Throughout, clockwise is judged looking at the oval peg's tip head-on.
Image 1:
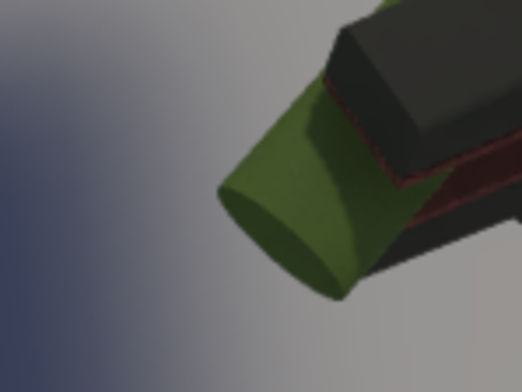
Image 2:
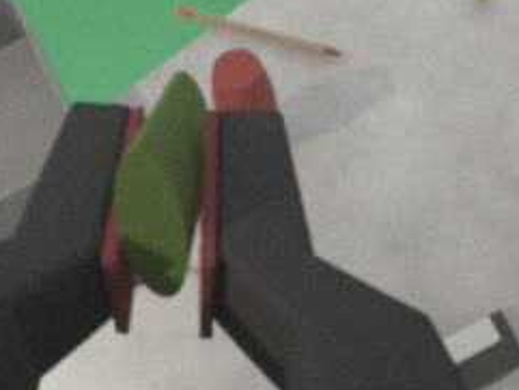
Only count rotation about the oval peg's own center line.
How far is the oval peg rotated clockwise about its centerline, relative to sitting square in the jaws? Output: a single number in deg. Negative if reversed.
11.0
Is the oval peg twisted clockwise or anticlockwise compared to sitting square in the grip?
clockwise
